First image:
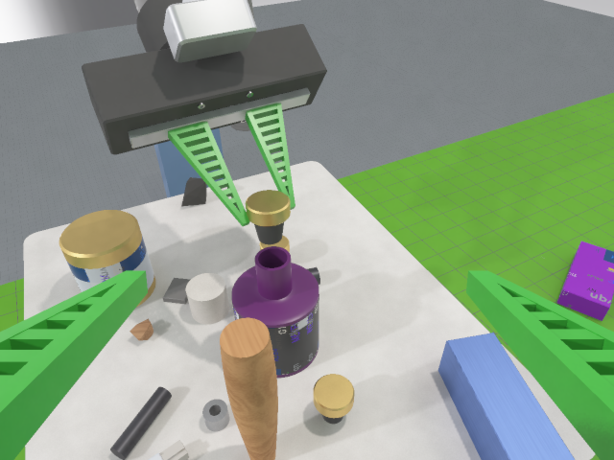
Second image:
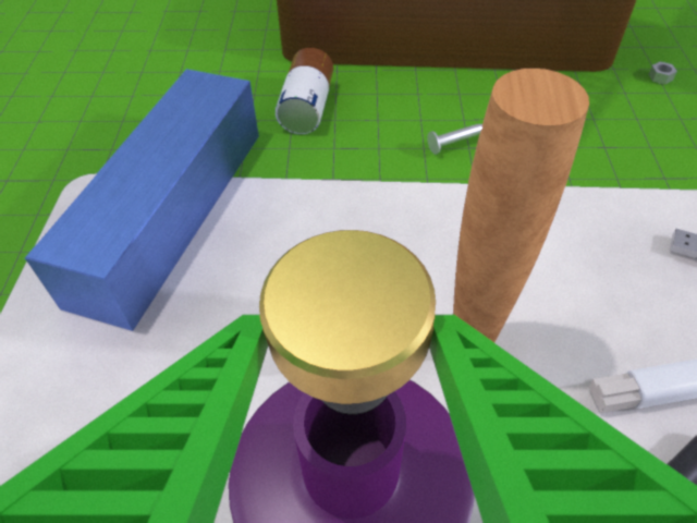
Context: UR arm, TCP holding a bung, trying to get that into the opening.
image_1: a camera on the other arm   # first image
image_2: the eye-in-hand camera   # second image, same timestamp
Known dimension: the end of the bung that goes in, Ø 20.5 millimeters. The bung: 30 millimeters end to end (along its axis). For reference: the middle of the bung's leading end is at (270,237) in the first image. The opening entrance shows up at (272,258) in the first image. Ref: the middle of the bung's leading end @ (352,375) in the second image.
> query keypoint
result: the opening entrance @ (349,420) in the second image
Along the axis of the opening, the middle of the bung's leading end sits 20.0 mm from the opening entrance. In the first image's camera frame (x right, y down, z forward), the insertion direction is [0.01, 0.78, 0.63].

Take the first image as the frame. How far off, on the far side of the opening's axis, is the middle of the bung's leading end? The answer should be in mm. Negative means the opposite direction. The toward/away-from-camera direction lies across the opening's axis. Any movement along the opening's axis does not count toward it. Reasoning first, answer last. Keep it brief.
The first image: bottom at (270,237), opening at (272,258)
The second image: bottom at (352,375), opening at (349,420)
Let g be the gap along the axis, d the offset away from the first image's camera, and s the offset to the right in the first image
s ≈ -0.5 mm
In the first image it looks 14.2 mm out along the axis: 0.74 g + 0.67 d = 14.2
In the second image it looks 8.8 mm out along the axis: 0.41 g - 0.83 d + 0.37 s = 8.8
Solving: g = 20.0 mm, d = -0.9 mm
Answer: -0.9

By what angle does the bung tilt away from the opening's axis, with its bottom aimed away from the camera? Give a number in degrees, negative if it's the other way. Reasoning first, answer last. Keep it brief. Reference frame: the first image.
If it were straight, the bung would be seen about 50° from end-on
It's seen about 53° from end-on
Its tail end leans 53 - 50 = 3° away from the camera, so its bottom points toward the camera
Answer: -3

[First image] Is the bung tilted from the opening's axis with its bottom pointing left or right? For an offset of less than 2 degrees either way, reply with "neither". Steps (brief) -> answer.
Bottom at (270,237)
20 mm back along its center line: (268,213)
If it were straight, that would be at (268,213)
The difference has a component of 0.2 px right
At about 1.54 px/mm, that's 0.2 / 1.54 = 0.1 mm
Its tail end leans asin(0.1 / 20) = 0° that way
Answer: neither
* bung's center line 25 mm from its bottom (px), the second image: (348,309)
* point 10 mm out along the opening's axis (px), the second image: (349,401)
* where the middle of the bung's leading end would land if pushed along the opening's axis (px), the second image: (353,417)
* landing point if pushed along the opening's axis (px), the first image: (272,259)
